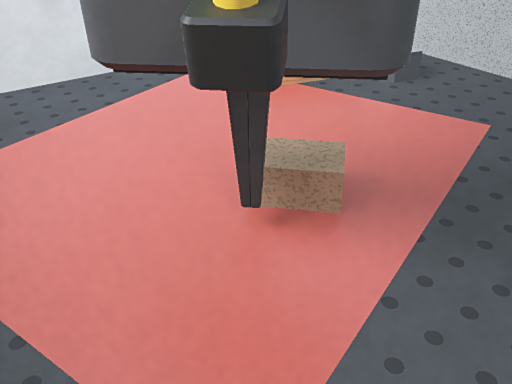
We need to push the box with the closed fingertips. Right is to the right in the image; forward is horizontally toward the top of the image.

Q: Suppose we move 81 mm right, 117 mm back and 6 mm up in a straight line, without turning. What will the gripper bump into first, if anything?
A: Nothing
